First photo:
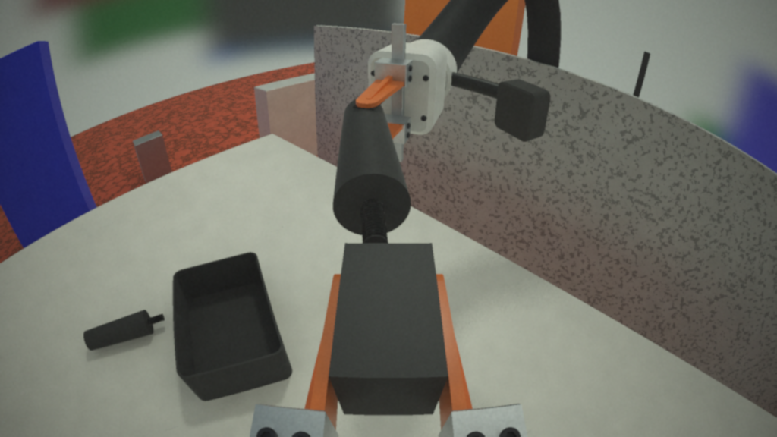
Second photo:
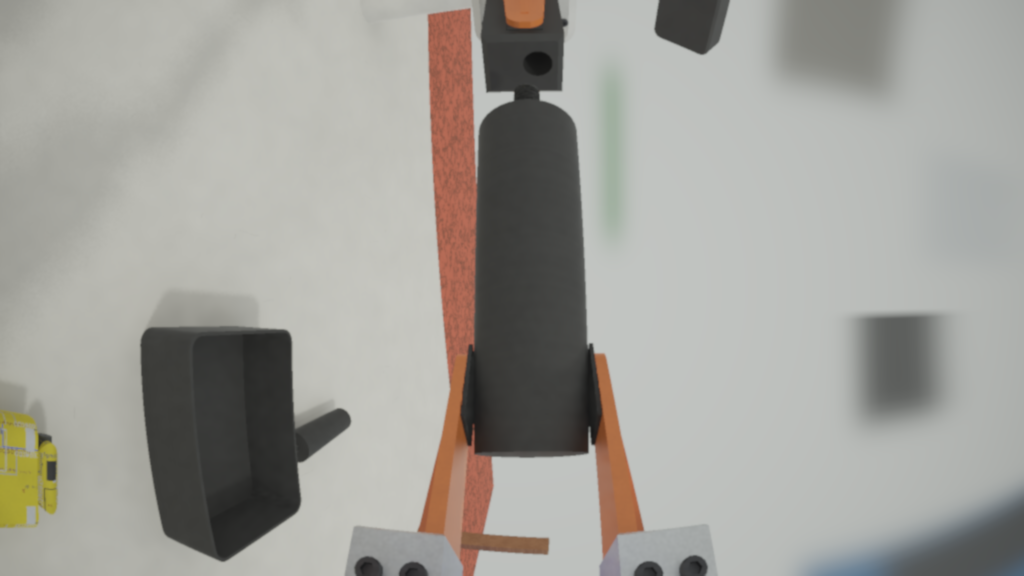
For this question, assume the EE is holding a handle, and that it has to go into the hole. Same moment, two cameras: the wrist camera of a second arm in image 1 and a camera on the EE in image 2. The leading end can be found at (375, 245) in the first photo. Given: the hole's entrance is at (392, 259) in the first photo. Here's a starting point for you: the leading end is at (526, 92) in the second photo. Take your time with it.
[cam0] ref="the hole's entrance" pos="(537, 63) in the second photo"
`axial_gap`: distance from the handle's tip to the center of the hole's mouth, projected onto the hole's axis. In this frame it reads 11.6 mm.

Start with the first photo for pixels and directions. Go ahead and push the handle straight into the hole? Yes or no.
No. Tilt the handle's rear end 5° right, pivoting on its leading end. Move the handle 6.0 mm right and 4.7 mm toward the camera. Then push it straight in.
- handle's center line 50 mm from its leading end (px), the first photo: (369, 174)
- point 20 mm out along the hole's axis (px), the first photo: (391, 221)
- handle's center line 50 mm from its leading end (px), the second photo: (528, 197)
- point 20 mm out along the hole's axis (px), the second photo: (539, 91)
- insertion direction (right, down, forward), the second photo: [0.01, -0.86, 0.50]
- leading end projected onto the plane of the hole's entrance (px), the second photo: (526, 76)
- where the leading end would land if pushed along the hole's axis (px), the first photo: (374, 268)
